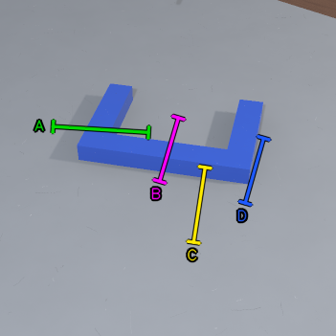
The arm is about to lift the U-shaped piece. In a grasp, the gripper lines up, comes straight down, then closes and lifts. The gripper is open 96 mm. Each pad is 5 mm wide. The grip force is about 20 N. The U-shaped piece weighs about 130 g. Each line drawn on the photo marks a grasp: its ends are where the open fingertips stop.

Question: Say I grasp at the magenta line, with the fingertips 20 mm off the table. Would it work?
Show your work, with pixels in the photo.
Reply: Open fingertips: (159, 181) and (178, 117)
Way in: clear.
Between the pads: nothing. They close 3 mm short of it.
Answer: No
